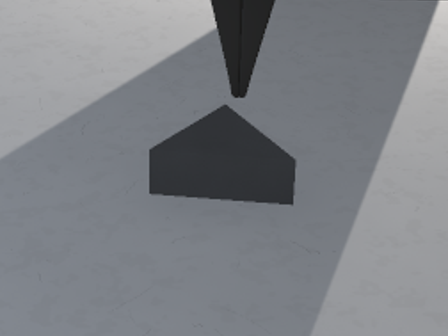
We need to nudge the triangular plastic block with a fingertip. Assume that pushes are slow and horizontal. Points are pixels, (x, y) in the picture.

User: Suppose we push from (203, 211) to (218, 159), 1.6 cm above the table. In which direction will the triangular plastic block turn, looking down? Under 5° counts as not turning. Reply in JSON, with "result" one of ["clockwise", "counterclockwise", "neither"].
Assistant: {"result": "neither"}
